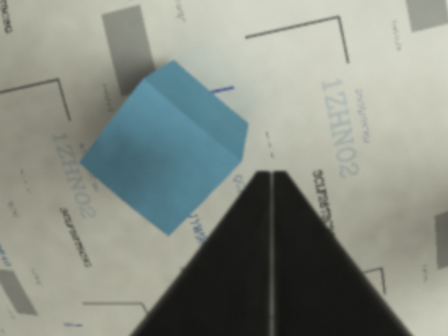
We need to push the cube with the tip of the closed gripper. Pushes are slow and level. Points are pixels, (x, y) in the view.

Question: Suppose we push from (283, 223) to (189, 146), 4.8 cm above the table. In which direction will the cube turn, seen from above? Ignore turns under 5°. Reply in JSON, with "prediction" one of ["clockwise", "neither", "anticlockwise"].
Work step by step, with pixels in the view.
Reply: In the view, it goes mostly left.
The center of mass is at (169, 142). Projected to the push's height, it's at (161, 154).
The push's line passes above the center of mass.
Pushing left, above the center of mass, turns it counterclockwise.
Answer: {"prediction": "anticlockwise"}
